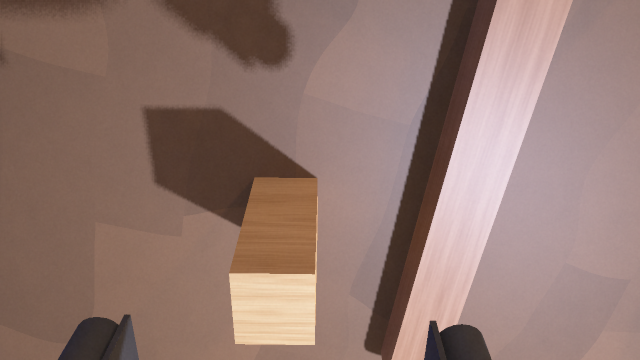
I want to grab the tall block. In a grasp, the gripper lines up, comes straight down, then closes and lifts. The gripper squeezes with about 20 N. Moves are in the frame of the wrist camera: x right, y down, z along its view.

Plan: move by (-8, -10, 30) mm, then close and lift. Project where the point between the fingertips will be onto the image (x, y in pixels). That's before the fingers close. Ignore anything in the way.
(264, 284)

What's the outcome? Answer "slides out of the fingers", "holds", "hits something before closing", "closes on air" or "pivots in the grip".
closes on air

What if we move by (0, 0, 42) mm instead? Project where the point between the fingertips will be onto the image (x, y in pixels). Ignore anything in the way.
(289, 304)

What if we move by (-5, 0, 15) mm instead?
(267, 326)

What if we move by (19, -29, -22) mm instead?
(353, 247)
